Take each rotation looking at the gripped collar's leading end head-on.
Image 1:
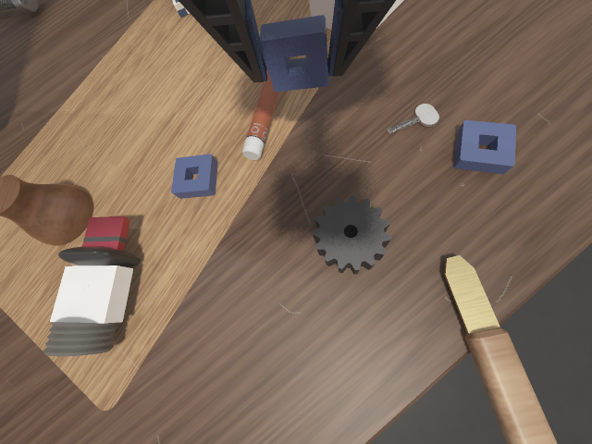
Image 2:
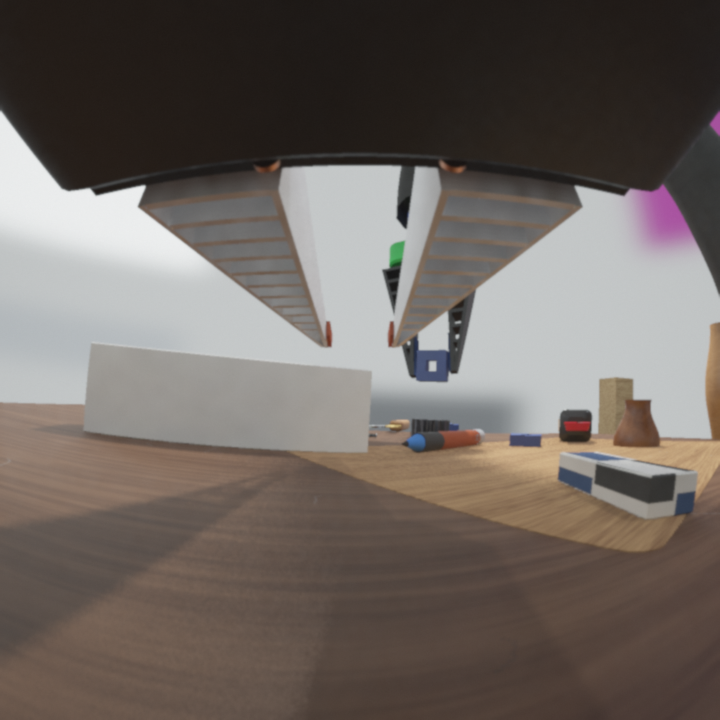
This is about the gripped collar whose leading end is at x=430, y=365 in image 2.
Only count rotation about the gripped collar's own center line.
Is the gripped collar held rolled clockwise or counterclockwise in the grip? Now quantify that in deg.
Clockwise, 7°

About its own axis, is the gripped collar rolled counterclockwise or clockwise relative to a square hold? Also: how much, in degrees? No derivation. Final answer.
Clockwise, 7°

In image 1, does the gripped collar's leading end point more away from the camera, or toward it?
Away
